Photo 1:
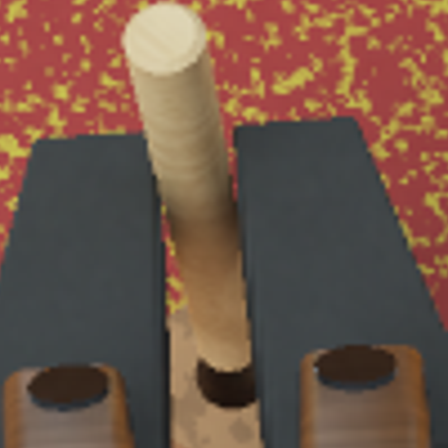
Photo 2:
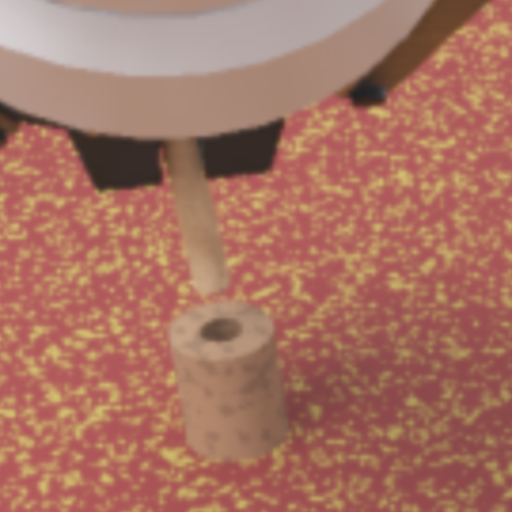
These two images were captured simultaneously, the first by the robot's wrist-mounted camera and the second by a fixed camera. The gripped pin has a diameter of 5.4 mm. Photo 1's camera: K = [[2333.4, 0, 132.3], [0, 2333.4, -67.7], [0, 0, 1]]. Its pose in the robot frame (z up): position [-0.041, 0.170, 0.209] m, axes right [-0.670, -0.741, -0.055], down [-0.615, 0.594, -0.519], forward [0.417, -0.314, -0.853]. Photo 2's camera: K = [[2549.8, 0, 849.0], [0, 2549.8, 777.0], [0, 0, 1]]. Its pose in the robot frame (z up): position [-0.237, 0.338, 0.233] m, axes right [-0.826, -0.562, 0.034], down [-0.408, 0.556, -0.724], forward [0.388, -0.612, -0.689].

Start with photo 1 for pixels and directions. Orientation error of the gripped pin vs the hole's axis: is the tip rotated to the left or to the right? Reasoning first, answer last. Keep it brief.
Tip at (229, 343)
50 mm back along its center line: (165, 40)
If it were straight, that would be at (214, 58)
The difference has a component of 48.7 px to the left
At about 15.4 px/mm, that's 48.7 / 15.4 = 3.2 mm
Its top leans asin(3.2 / 50) = 4° that way, so its tip points to the right
Answer: right
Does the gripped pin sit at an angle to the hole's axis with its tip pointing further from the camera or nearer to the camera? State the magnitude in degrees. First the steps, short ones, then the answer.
Tip at (229, 343)
50 mm back along its center line: (165, 40)
If it were straight, that would be at (214, 58)
The difference has a component of 21.0 px further from the camera
At about 13.55 px/mm, that's 21.0 / 13.55 = 1.5 mm
Its top leans asin(1.5 / 50) = 2° that way, so its tip points nearer to the camera
Answer: nearer, 2°
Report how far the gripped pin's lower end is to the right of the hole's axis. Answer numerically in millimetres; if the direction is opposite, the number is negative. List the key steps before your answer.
Tip at (229, 343), hole at (232, 374)
Gap along the axis ≈ 7.5 mm
Pushed straight in, it lands at (231, 375)
Its miss has a component of 1.4 px to the left
Scale that way ≈ 11.66 px/mm
Offset = 1.4 / 11.66 = 0.1 mm
Answer: -0.1
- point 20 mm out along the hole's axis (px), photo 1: (227, 283)
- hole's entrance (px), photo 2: (221, 330)
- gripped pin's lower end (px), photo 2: (213, 286)
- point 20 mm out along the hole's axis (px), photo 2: (202, 211)
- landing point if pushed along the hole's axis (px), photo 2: (220, 330)
